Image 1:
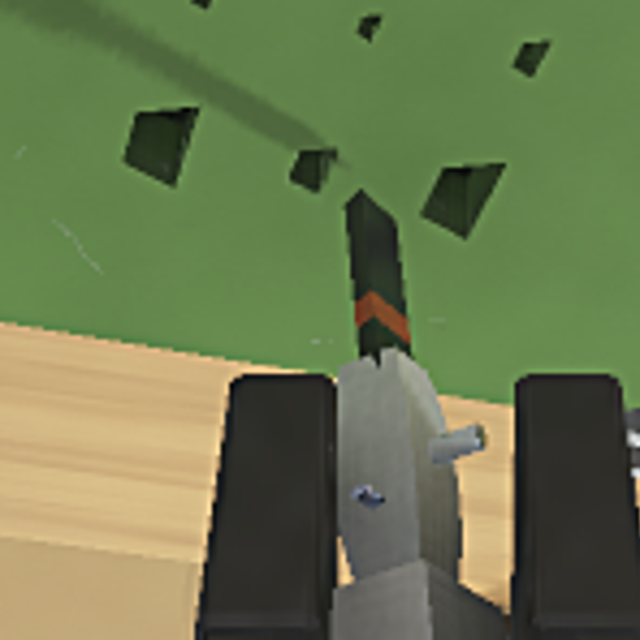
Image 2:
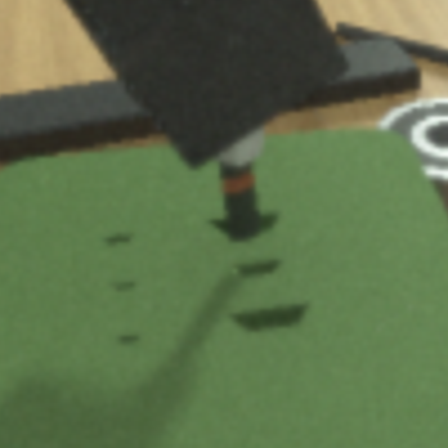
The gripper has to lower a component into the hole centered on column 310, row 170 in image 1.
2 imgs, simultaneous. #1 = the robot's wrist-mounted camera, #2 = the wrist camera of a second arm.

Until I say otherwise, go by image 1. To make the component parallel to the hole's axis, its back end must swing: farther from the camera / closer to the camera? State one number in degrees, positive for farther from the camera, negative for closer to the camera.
-1
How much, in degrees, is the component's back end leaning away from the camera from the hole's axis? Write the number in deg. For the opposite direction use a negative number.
1
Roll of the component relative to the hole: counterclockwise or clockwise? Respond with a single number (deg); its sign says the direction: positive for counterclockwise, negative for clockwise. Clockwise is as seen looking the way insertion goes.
42
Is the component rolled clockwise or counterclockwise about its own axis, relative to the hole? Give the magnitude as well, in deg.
42° counterclockwise
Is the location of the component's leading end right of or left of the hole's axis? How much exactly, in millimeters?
4.2 mm right
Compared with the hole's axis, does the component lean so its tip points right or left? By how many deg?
9° left
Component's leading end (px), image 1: [367, 208]
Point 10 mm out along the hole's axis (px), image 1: [297, 303]
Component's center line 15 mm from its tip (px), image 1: [389, 422]
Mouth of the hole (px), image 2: [258, 268]
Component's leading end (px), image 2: [248, 236]
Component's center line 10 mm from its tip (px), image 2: [238, 168]
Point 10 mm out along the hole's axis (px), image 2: [251, 206]
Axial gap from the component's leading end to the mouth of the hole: 2.5 mm
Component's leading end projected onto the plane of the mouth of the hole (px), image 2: [249, 251]
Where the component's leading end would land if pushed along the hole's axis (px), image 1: [369, 176]
